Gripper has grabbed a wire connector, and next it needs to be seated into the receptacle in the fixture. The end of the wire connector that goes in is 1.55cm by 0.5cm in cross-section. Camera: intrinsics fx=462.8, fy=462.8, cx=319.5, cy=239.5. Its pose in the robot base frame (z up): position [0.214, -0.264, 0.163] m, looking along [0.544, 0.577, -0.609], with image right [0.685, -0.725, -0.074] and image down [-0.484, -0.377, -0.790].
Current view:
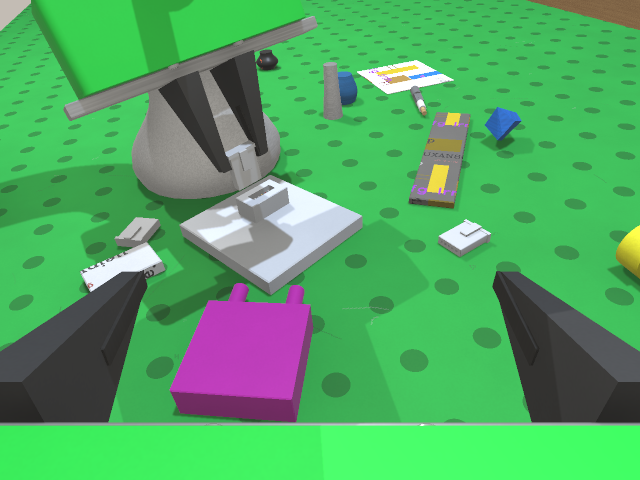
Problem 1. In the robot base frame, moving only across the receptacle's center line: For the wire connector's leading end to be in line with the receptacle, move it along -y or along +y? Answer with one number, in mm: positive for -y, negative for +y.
2

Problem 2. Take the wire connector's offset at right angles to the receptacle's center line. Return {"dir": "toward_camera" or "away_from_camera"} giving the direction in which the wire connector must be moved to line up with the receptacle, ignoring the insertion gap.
{"dir": "away_from_camera"}

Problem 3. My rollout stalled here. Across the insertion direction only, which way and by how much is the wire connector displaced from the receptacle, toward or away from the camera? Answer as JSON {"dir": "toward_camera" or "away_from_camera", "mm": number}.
{"dir": "toward_camera", "mm": 2}

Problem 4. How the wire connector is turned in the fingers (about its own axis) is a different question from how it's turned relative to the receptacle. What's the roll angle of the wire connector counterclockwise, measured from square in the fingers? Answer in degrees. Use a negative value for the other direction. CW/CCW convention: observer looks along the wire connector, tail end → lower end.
4

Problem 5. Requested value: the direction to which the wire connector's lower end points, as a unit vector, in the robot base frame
[0.08, 0.00, -1.00]

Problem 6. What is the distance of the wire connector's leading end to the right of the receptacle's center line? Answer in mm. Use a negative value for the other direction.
-6

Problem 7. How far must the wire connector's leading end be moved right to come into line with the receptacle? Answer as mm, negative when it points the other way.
6

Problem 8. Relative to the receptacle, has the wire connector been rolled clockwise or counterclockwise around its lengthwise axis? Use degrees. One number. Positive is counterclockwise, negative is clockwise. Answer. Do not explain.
-5

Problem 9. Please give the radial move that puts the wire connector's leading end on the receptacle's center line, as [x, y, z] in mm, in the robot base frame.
[6.2, -1.9, 0.0]

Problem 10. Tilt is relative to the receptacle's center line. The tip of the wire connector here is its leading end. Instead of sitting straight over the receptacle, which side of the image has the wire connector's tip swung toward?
Right
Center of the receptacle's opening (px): [261, 192]
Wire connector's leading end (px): [248, 183]
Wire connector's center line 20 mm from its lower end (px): [239, 151]
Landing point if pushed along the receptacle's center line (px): [250, 195]
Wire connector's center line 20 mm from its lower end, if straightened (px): [242, 150]
